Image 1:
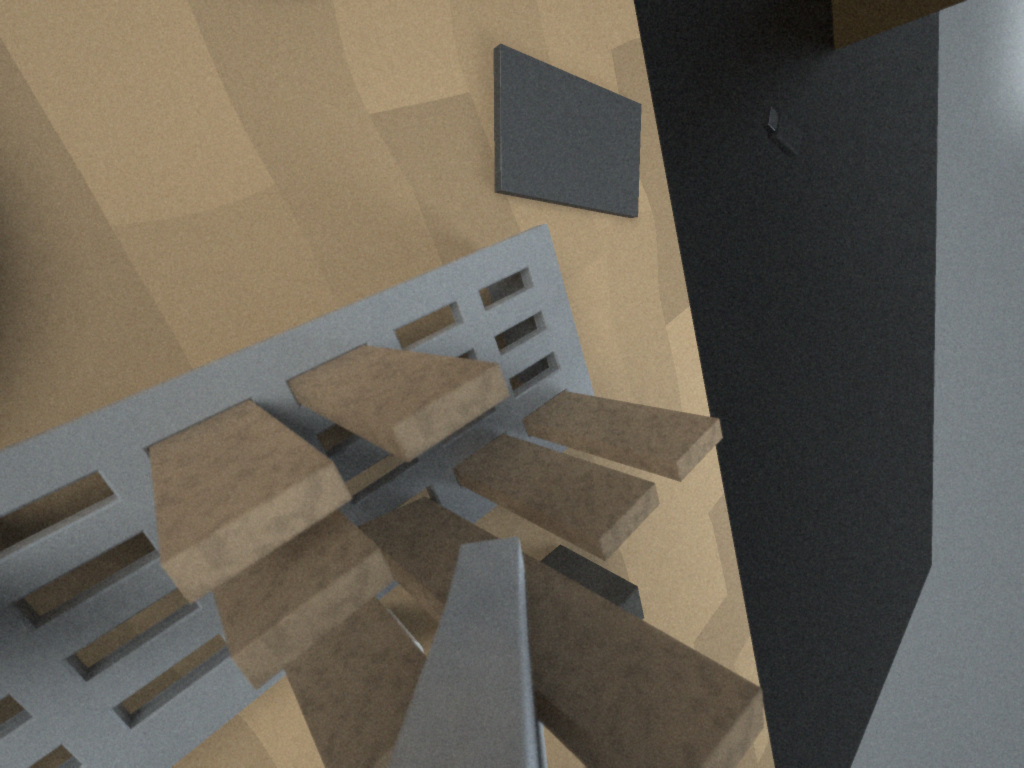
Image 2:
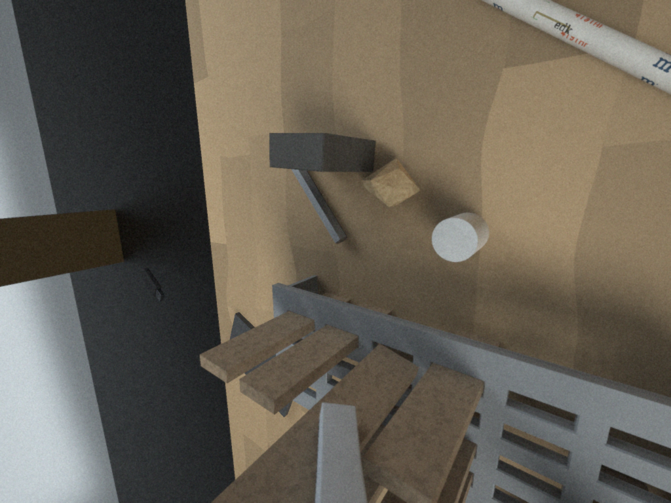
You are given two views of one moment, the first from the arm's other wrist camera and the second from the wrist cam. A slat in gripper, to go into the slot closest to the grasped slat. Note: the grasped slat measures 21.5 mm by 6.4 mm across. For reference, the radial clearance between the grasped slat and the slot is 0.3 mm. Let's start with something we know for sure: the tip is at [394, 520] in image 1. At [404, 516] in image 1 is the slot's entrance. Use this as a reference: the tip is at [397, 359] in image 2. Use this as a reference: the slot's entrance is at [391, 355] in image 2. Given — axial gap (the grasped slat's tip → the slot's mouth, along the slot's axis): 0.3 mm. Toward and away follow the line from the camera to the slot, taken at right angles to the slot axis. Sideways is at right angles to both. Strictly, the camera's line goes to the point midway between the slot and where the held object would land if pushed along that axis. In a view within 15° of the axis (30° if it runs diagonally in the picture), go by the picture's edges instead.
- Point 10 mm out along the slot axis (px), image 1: [420, 528]
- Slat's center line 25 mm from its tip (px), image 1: [436, 551]
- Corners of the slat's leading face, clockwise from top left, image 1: [356, 526], [425, 496], [429, 515], [361, 547]
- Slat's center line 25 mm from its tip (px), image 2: [371, 389]
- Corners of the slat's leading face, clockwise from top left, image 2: [379, 343], [419, 366], [415, 376], [377, 353]
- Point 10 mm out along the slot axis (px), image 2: [381, 364]
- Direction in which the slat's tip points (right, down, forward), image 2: [0.61, -0.22, 0.76]
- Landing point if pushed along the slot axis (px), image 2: [397, 359]
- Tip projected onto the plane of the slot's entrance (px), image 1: [394, 520]

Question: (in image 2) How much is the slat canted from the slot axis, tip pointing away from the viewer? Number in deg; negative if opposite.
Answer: -2

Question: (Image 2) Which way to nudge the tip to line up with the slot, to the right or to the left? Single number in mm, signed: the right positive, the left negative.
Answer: -3.4

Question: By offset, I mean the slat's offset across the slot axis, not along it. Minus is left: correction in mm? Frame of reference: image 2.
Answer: -3.4 mm

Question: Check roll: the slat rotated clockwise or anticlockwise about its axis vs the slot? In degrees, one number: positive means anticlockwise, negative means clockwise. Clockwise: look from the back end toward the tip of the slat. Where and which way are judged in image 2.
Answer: -13
